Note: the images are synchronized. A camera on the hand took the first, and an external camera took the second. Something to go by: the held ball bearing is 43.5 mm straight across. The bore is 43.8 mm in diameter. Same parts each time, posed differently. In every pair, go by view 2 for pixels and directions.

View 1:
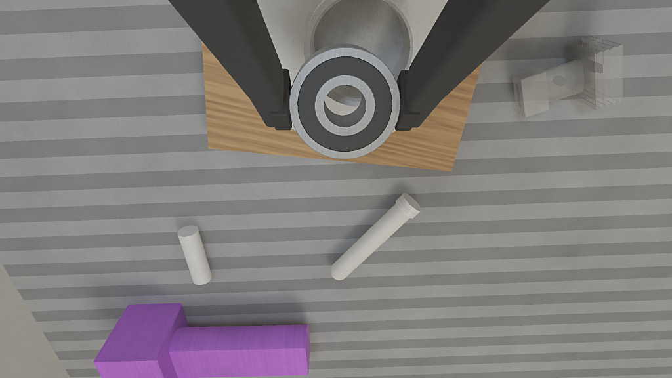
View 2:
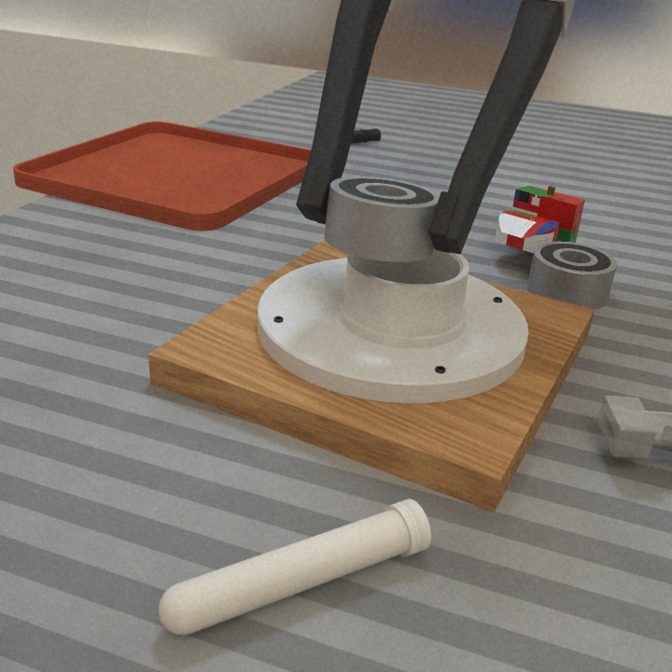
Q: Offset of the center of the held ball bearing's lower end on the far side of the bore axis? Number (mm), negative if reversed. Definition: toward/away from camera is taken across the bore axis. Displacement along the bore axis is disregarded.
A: -13.9
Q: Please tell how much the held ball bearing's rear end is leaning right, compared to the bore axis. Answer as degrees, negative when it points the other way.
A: 2.9
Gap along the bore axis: 12.2 mm

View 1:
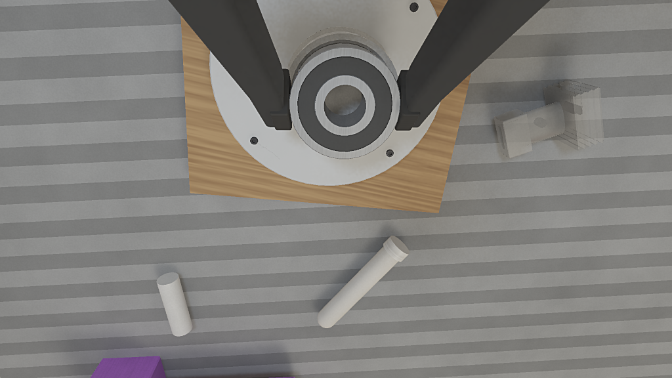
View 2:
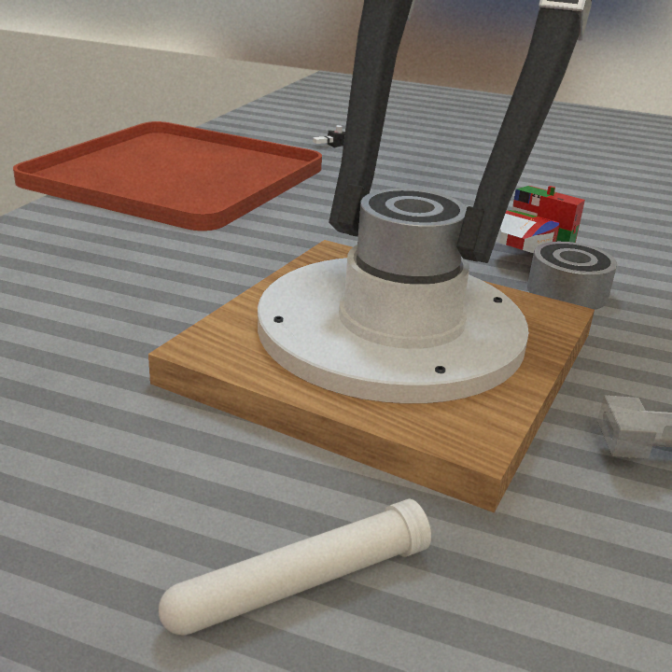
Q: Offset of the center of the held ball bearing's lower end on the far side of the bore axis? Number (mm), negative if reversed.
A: 0.0
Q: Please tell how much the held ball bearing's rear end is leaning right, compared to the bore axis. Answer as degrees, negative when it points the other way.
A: 0.0
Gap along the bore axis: 2.9 mm

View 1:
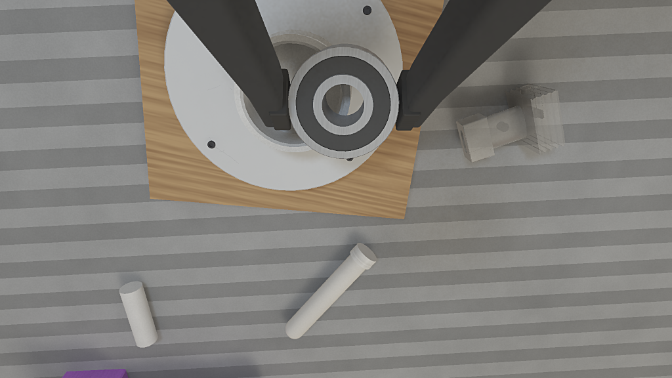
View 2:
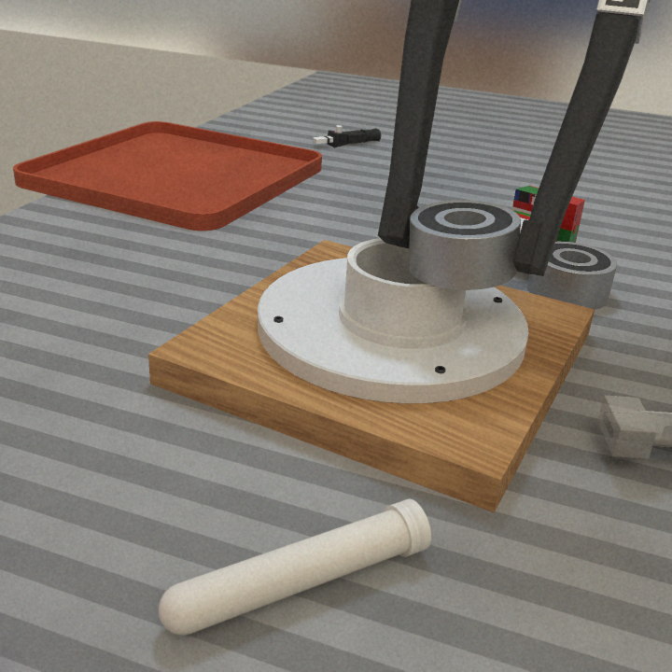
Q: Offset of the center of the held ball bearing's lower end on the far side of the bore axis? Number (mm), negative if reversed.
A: -5.0
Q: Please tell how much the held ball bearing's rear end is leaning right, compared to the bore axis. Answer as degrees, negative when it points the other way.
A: -4.9
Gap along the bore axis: 2.0 mm

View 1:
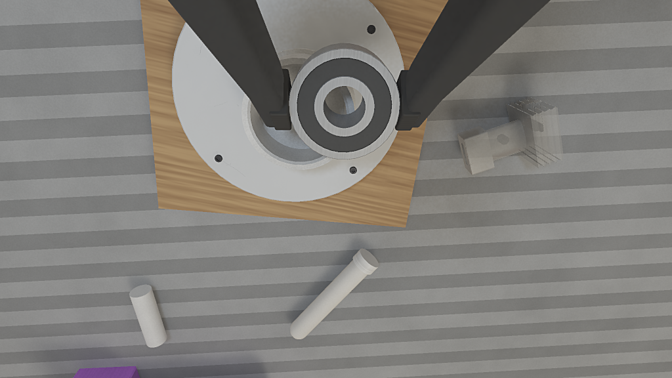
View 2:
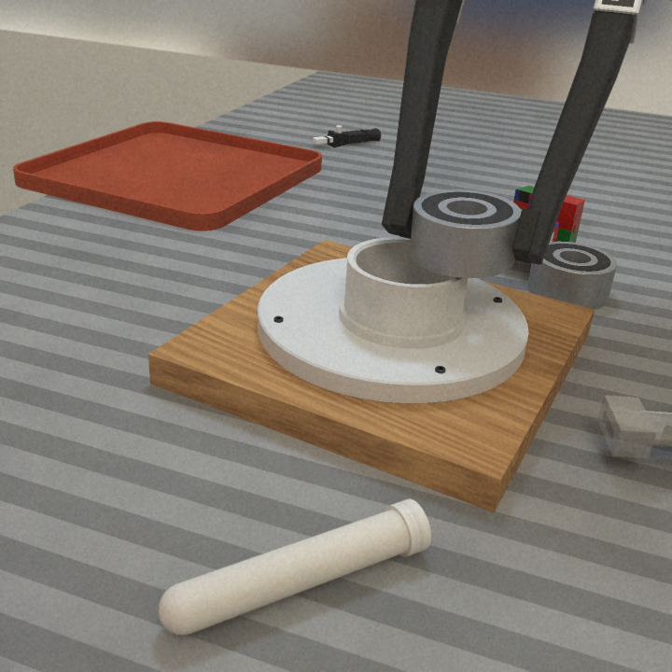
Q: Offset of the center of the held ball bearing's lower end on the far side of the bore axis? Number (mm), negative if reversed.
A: 5.1
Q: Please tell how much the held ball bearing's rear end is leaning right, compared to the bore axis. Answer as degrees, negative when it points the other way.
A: -1.9
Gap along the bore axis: 2.9 mm

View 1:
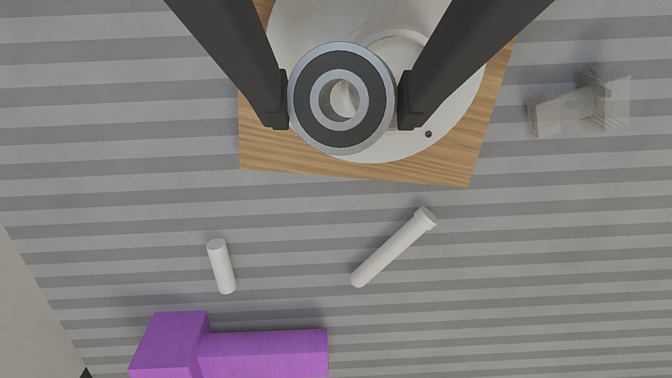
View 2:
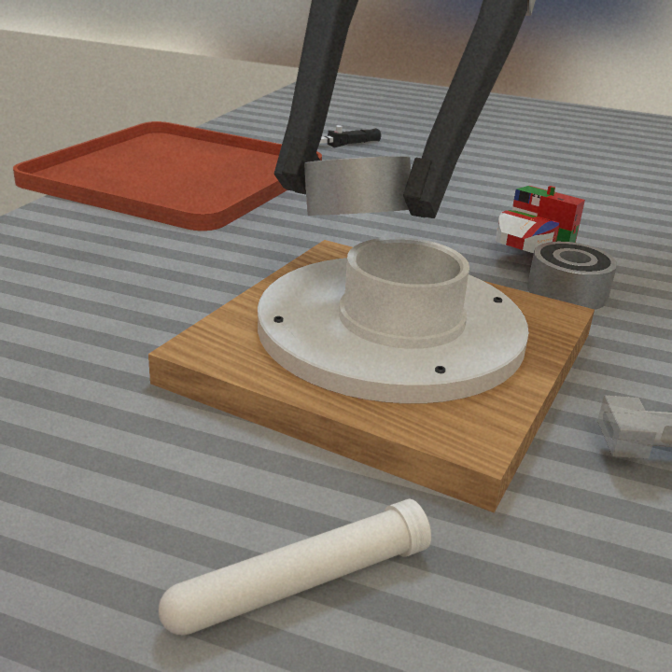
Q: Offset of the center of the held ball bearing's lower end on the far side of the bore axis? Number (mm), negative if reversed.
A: 6.1
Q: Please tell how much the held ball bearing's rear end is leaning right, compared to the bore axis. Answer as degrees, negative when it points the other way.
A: -8.0
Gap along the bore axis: 17.1 mm
